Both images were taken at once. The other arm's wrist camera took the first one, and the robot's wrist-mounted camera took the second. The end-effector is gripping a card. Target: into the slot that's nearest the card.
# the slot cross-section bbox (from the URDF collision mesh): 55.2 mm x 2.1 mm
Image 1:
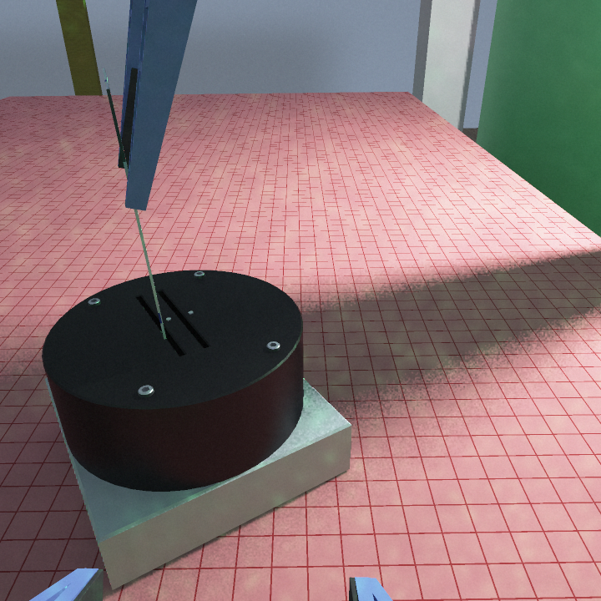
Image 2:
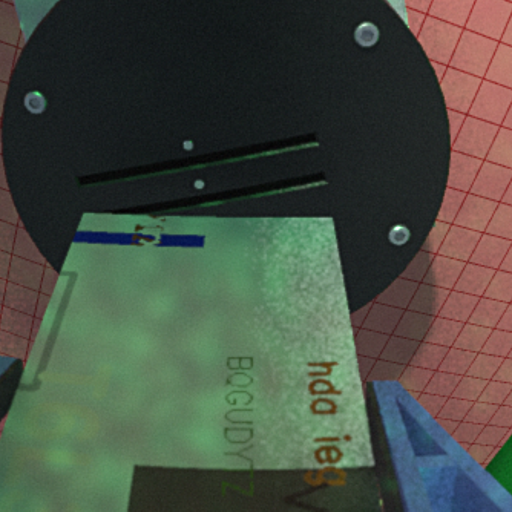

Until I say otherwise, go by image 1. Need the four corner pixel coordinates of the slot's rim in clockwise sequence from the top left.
(136, 296), (141, 295), (185, 353), (179, 355)
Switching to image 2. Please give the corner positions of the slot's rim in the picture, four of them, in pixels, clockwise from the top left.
(91, 215), (321, 174), (323, 182), (93, 222)
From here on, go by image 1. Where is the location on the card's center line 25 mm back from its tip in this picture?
(144, 248)
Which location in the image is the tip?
(157, 304)
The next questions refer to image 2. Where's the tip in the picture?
(206, 218)
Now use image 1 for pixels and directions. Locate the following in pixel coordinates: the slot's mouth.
(158, 322)
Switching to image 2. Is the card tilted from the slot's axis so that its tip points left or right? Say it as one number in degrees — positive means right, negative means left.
-1
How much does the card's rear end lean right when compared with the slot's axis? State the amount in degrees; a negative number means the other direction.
1
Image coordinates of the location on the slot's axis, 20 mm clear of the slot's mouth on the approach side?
(196, 248)
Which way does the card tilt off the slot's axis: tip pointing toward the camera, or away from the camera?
Toward
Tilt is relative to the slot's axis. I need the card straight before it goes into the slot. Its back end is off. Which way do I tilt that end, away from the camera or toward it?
Toward the camera.
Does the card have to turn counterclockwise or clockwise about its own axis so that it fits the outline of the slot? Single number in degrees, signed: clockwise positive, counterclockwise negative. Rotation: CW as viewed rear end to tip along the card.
-13
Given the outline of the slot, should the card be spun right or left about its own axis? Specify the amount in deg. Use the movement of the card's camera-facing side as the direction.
Left, 13°
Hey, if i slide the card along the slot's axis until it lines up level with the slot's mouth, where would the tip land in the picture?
(209, 197)
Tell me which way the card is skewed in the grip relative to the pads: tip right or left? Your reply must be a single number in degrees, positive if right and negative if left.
-3
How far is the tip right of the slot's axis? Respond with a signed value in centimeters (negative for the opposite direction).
0.11
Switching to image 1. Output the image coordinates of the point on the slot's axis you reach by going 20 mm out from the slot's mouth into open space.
(151, 279)
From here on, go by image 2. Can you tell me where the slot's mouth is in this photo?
(204, 200)
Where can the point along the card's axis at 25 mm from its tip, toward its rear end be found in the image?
(198, 292)
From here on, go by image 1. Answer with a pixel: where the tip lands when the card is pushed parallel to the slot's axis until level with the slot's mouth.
(160, 323)
